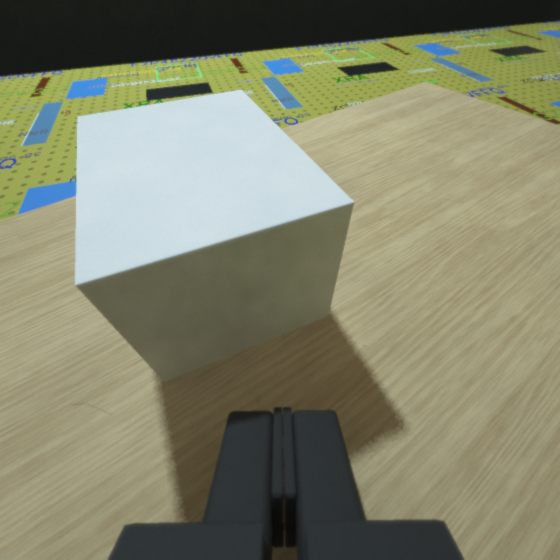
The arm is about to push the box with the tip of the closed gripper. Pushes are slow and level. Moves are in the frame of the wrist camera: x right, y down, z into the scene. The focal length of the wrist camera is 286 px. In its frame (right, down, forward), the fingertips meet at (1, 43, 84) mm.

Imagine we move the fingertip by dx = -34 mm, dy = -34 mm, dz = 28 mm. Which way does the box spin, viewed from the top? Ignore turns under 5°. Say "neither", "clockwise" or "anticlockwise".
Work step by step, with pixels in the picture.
The push goes from (282, 427) to (196, 302).
In the picture, it goes mostly up.
The center of mass is at (207, 219). Projected to the push's height, it's at (214, 247).
The push's line passes left of the center of mass.
Pushing up, left of the center of mass, turns it clockwise.
Answer: clockwise

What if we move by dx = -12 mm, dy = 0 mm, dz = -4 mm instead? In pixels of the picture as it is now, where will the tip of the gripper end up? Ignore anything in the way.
(240, 435)

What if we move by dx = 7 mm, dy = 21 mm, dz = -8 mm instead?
(309, 522)

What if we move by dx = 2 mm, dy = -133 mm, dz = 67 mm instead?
(284, 108)
